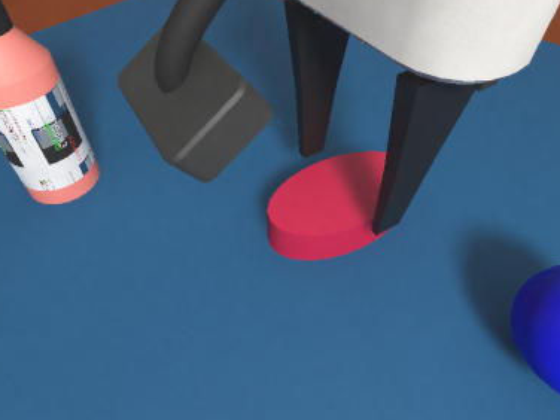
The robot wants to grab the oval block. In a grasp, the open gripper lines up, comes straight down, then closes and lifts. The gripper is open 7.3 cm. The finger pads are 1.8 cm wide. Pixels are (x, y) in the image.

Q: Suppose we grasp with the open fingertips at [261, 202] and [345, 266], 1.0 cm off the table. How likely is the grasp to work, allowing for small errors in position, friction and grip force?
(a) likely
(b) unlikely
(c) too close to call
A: c
